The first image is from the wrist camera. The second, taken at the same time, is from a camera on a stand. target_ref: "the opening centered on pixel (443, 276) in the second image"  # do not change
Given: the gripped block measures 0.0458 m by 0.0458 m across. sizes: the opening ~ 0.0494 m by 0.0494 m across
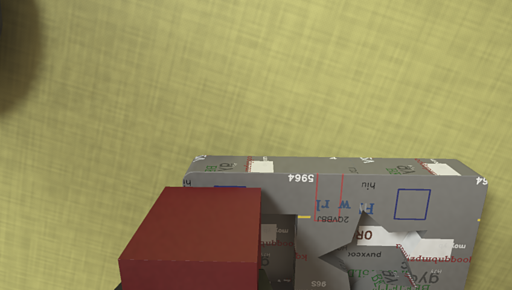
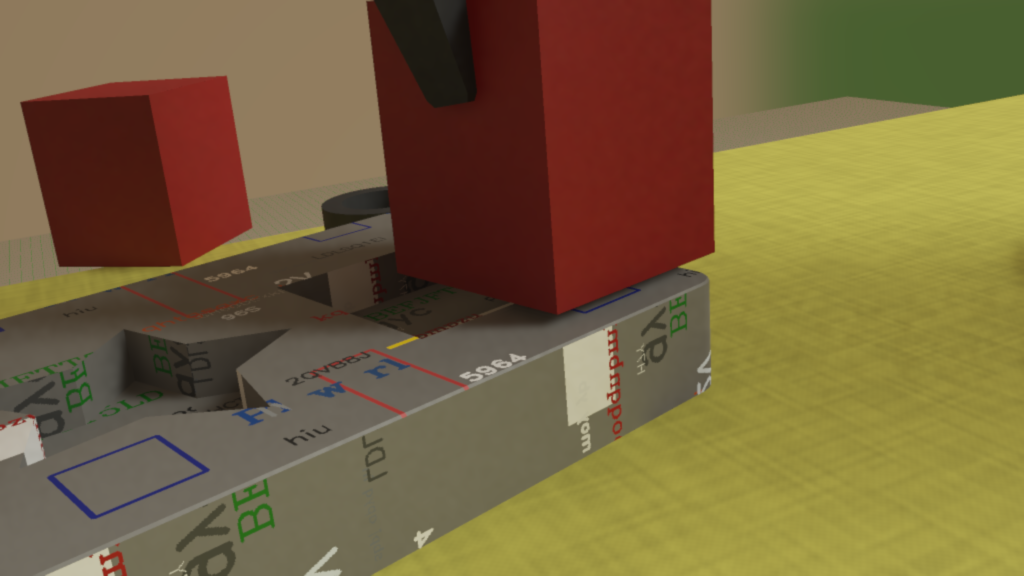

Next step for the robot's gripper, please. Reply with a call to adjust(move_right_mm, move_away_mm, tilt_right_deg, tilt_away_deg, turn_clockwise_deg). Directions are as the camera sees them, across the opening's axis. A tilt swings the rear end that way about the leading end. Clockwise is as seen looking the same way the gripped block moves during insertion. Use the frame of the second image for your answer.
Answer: adjust(-23.1, 2.1, 0, -1, 1)
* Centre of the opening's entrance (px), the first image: (247, 256)
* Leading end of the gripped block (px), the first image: (215, 228)
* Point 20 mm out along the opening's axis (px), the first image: (245, 283)
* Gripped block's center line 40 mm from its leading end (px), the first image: (199, 287)
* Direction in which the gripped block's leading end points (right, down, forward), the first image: [0.04, -0.31, 0.95]
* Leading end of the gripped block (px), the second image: (554, 262)
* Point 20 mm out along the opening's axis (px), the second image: (432, 181)
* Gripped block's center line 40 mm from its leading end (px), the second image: (541, 62)
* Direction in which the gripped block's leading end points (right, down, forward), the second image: [0.08, 0.95, 0.30]
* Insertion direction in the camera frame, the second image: [0.08, 0.95, 0.31]
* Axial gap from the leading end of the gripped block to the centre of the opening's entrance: 1.6 mm
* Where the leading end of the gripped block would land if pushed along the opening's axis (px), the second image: (555, 270)
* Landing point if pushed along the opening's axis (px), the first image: (215, 227)

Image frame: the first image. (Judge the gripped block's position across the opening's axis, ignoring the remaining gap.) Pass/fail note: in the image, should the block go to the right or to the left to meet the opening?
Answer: To the right

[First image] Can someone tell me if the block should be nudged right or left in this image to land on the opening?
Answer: It should be nudged right.
